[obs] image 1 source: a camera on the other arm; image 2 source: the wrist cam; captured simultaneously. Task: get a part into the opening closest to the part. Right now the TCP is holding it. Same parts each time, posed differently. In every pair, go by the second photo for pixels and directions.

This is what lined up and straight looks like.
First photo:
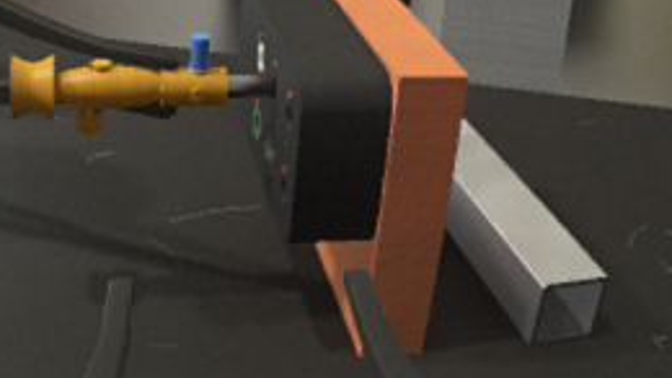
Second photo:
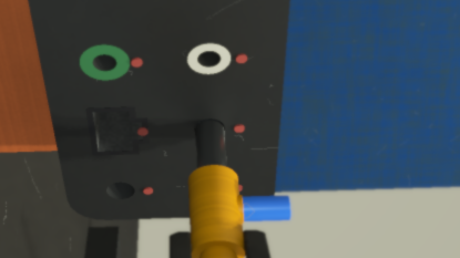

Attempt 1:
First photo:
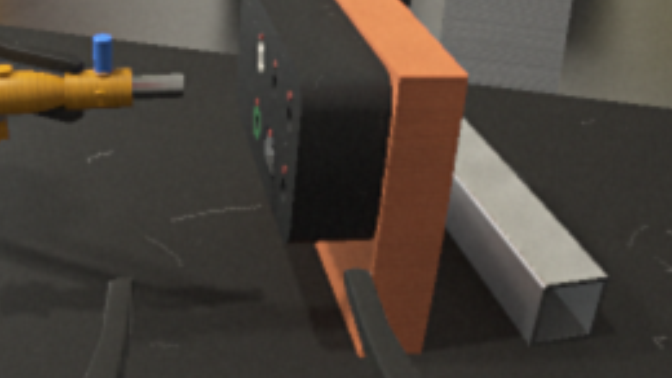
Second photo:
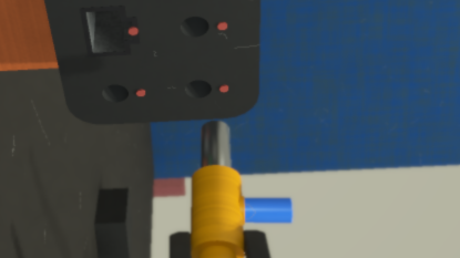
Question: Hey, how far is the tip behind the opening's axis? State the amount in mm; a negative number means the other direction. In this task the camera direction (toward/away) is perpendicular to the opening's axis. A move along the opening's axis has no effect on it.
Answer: 5.8

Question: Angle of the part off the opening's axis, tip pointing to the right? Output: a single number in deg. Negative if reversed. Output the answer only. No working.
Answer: 2
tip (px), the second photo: (215, 129)
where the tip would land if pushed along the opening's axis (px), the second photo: (208, 45)
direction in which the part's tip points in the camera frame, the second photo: [0.05, -0.68, 0.73]
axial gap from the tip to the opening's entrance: 23.3 mm
